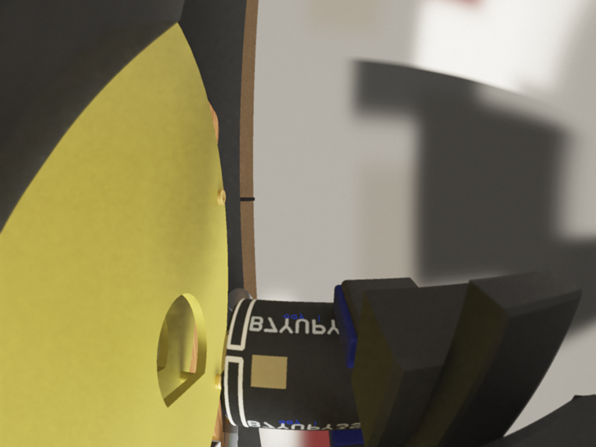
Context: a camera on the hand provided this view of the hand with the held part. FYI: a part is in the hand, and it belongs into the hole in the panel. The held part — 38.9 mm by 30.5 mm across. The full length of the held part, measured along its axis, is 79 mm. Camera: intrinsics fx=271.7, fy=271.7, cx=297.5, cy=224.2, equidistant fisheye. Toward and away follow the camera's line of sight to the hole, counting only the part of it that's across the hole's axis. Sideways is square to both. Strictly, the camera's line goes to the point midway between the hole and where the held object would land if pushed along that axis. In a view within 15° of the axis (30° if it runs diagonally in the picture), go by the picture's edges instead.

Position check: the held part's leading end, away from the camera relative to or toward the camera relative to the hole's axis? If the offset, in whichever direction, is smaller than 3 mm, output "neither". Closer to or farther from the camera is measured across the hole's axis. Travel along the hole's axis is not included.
neither

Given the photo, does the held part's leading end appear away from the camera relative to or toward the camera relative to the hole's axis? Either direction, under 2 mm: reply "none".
none

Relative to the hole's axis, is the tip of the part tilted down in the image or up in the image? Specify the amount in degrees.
2° up

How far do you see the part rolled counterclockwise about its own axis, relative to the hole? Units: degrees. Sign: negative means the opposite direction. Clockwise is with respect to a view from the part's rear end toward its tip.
26

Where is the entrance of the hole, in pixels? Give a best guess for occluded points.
(186, 355)

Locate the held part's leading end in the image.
(237, 361)

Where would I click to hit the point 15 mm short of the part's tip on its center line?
(287, 365)

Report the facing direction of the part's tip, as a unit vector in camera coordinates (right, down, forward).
[-1.00, -0.04, 0.01]

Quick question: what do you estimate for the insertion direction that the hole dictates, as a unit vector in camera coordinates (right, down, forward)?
[-1.00, 0.00, 0.00]

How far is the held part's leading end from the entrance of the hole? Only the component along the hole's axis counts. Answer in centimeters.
1.66 cm

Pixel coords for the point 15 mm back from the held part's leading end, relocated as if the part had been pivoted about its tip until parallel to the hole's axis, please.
(287, 363)

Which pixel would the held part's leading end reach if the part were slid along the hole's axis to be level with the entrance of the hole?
(185, 356)

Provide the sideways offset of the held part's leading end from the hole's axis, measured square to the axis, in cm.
0.12
